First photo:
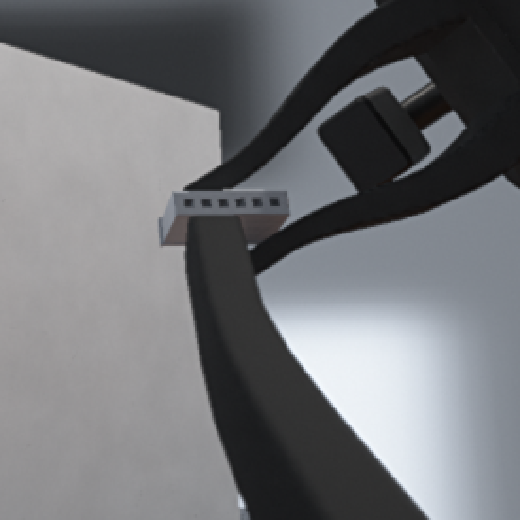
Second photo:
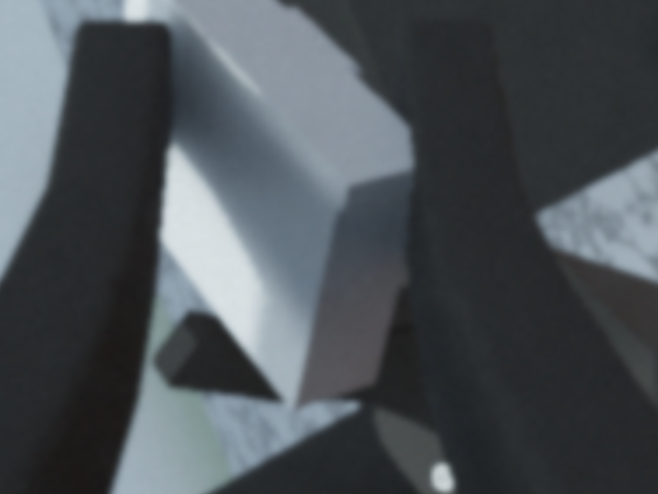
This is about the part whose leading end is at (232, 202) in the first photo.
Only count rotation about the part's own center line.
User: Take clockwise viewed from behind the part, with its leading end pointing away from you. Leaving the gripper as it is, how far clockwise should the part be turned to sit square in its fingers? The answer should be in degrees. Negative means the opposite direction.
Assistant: 32
